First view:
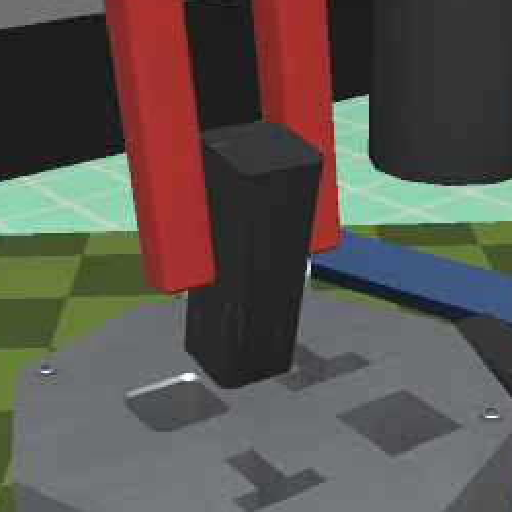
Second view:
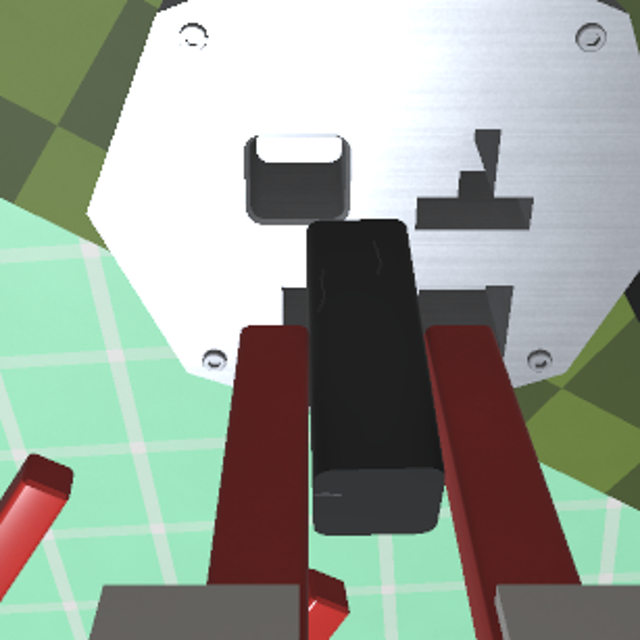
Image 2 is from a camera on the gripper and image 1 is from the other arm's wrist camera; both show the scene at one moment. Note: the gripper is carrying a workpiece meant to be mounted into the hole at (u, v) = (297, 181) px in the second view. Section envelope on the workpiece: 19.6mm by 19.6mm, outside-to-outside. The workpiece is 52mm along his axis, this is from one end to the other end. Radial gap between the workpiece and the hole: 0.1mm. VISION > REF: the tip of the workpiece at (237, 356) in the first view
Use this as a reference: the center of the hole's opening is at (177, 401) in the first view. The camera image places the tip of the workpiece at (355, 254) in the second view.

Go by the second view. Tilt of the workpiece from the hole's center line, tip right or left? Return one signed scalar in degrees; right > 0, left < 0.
-1.2
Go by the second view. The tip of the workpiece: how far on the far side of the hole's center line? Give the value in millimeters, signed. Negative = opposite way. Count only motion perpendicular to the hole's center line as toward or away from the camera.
9.8
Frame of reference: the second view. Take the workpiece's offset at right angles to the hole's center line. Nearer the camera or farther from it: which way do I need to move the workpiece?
Nearer the camera.
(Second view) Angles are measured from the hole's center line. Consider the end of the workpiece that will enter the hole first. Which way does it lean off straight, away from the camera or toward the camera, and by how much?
Toward the camera, 11.3°
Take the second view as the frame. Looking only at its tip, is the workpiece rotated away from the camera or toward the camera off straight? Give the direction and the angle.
Toward the camera, 11.3°
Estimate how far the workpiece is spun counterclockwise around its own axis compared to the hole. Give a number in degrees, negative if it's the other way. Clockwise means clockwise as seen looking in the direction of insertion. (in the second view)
0.0
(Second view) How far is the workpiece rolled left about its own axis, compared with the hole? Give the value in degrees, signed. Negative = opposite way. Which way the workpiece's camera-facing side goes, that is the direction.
0.0
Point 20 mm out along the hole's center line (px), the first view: (171, 326)
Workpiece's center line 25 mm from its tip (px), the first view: (248, 263)
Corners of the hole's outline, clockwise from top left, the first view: (120, 396), (192, 373), (234, 407), (159, 433)
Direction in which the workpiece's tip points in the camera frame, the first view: [-0.11, 0.76, 0.64]
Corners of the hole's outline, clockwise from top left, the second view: (247, 138), (346, 138), (345, 221), (250, 221)
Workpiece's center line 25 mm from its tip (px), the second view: (364, 358)
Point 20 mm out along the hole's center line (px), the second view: (296, 236)
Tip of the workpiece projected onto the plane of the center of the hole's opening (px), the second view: (353, 219)
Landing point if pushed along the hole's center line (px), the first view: (239, 404)
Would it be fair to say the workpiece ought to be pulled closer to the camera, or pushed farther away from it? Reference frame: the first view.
pushed
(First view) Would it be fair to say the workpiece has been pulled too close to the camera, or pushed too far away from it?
pulled
